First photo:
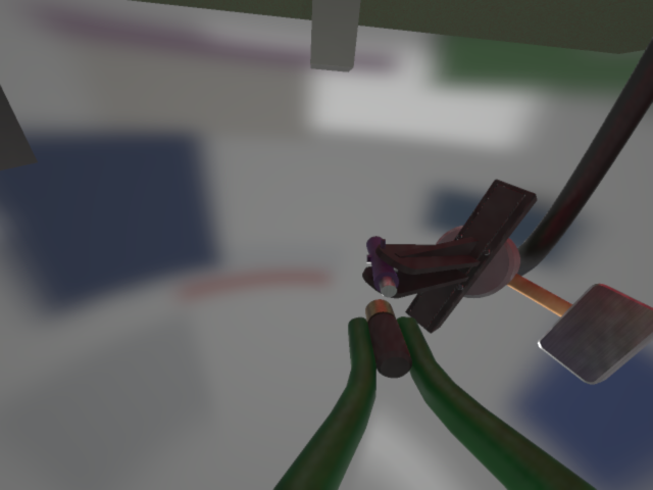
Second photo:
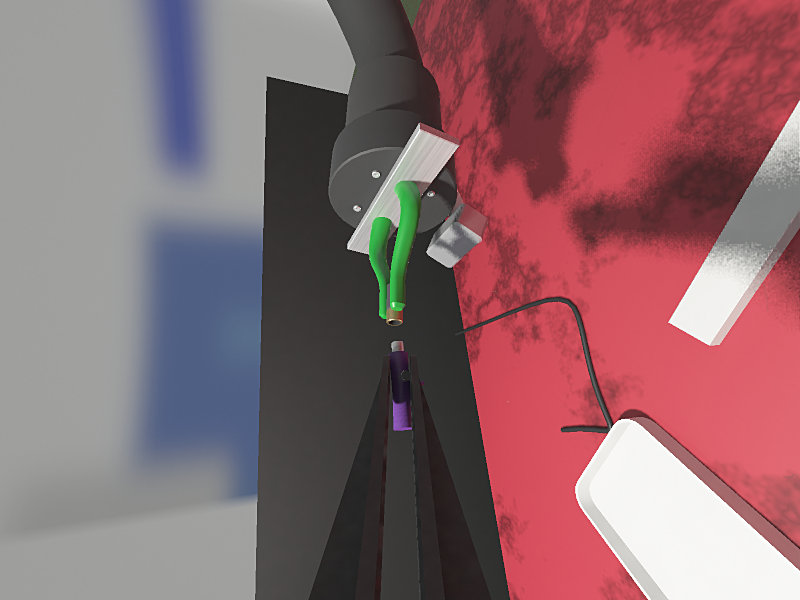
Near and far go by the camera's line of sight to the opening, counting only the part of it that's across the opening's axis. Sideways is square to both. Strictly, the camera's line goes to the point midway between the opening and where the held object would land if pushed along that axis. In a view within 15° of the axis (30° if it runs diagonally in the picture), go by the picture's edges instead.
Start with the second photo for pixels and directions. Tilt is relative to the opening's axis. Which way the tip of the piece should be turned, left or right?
It should be turned to the right.
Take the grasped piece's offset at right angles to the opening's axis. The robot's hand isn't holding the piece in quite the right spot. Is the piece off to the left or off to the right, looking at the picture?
It's off to the right.
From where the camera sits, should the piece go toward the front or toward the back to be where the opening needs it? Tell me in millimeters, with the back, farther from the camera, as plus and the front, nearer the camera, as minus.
+6.5 mm
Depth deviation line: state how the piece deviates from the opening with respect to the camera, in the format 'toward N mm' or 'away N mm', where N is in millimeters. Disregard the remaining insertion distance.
toward 6.5 mm
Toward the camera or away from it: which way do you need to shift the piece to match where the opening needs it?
Away
